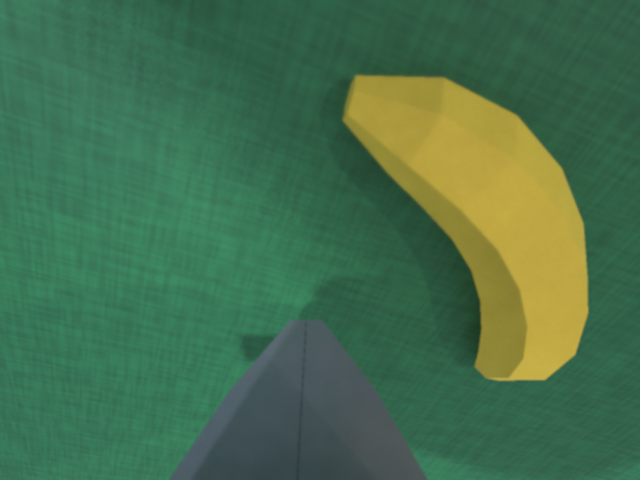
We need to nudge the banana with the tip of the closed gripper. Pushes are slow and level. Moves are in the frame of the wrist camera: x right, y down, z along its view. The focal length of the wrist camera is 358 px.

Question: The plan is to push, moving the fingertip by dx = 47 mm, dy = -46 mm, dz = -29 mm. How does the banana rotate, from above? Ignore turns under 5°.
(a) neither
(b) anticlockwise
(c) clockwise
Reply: c

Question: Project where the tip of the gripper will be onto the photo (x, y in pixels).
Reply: (522, 141)
